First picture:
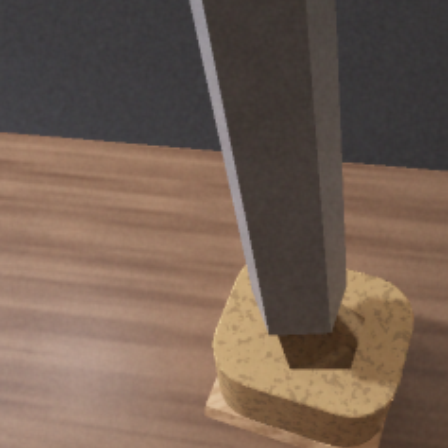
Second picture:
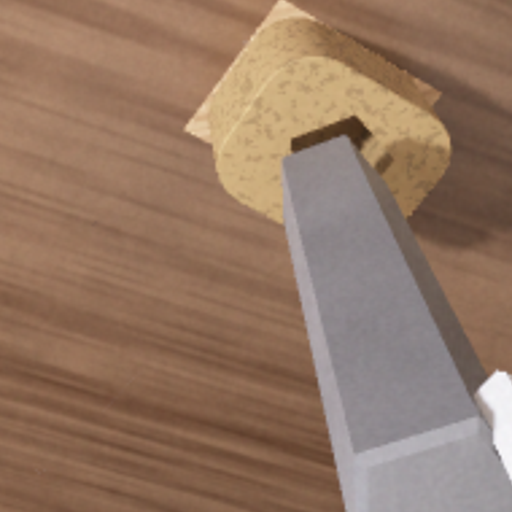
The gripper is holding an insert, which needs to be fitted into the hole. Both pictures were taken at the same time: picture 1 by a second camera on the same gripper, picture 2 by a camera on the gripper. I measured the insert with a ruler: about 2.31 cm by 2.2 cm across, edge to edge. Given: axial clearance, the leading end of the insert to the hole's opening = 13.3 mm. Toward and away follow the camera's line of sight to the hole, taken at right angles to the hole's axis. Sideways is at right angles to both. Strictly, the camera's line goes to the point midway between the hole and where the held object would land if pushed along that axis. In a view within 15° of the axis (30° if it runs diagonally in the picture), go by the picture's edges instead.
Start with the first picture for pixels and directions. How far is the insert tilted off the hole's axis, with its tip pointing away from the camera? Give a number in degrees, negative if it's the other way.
-7.2

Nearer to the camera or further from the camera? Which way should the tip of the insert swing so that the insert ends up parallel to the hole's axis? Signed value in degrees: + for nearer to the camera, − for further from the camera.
-7.2

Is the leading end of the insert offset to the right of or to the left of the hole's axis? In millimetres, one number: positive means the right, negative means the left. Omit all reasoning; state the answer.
-5.4

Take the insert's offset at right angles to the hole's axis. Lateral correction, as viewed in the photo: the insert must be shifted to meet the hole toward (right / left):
Right

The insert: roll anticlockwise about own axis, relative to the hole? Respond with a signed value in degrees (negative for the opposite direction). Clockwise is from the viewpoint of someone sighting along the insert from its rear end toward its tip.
-0.2

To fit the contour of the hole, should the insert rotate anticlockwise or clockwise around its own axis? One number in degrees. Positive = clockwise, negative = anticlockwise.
-0.2

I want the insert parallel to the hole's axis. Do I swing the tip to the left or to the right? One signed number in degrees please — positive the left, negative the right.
7.2

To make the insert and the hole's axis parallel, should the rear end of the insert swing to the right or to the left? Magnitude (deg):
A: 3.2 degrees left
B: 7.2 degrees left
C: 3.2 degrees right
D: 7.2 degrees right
D

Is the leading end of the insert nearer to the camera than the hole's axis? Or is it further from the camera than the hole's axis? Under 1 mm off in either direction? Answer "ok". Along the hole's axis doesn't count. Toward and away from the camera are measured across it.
ok

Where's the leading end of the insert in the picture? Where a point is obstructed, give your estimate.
[299, 303]

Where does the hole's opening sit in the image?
[318, 331]

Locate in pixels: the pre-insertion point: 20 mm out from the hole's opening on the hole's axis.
[323, 293]

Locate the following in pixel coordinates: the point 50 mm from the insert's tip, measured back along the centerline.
[278, 143]

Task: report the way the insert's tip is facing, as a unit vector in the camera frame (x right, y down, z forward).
[0.14, 0.63, 0.76]

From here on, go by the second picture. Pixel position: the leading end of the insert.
[328, 185]

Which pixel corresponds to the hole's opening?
[337, 164]

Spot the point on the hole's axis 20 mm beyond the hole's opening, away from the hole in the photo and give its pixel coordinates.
[357, 210]

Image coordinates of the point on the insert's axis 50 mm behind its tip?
[367, 294]

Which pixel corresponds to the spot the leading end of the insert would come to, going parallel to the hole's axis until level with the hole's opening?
[316, 155]

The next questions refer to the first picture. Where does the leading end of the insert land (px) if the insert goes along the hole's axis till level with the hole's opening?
[297, 327]
